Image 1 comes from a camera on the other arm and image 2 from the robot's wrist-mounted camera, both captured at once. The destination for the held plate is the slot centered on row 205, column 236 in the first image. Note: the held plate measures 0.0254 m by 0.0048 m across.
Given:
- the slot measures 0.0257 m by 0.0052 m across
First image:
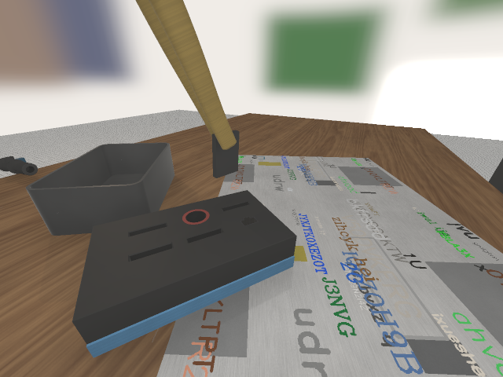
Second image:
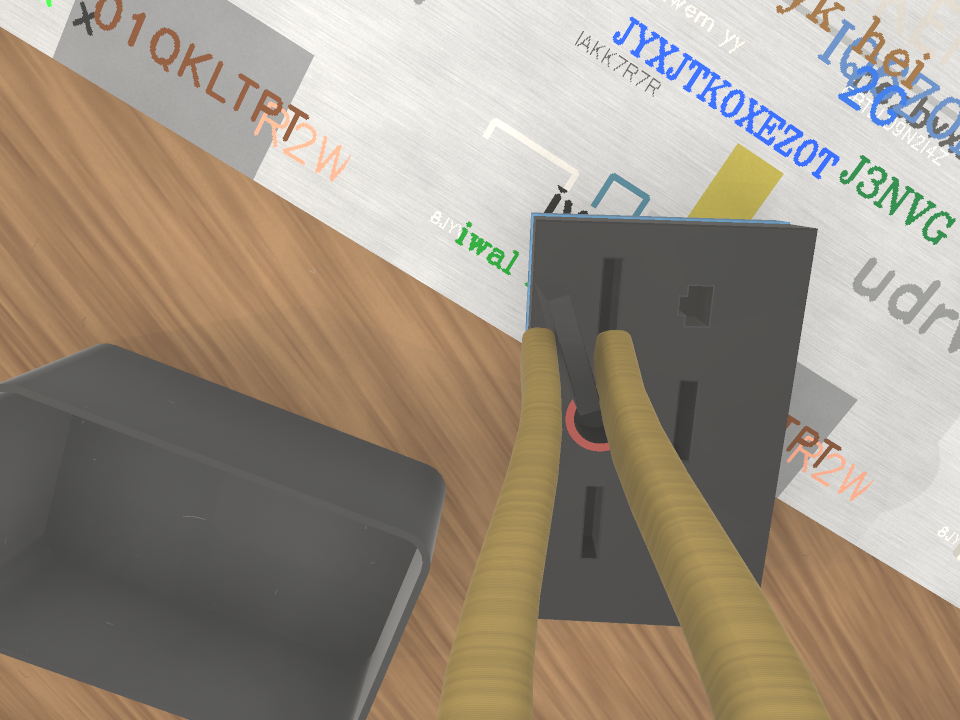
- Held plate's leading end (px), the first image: x=225, y=173
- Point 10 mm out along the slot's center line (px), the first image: x=235, y=196
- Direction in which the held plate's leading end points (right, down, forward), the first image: [-0.07, 0.88, 0.48]
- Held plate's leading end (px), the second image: x=556, y=324
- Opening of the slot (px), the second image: x=610, y=303
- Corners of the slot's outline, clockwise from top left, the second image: x=604, y=259, x=622, y=259, x=615, y=345, x=598, y=345
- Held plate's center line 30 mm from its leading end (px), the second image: x=570, y=348
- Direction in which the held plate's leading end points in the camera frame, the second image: [0.01, -0.22, 0.97]
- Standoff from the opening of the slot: 25.0 mm
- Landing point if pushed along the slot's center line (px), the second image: x=550, y=306
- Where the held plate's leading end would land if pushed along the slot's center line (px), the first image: x=227, y=197
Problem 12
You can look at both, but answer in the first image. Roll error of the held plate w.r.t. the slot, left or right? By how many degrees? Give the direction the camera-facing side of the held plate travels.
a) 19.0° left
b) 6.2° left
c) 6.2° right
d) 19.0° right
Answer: d
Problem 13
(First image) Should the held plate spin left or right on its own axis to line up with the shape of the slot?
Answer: Left
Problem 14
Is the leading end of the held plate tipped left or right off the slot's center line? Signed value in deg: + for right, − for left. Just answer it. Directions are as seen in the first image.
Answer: -2.8
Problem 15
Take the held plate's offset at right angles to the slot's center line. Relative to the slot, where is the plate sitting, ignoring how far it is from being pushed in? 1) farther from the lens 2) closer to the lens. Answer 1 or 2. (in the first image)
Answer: 1
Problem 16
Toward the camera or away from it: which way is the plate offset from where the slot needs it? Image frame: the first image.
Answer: Away
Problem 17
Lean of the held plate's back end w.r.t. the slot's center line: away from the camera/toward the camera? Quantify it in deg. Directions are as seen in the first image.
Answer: Toward, 1.2°
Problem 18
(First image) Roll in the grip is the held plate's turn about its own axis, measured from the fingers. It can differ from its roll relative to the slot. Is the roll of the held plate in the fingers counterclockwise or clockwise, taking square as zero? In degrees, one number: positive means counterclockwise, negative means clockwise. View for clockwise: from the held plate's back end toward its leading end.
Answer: +19.0
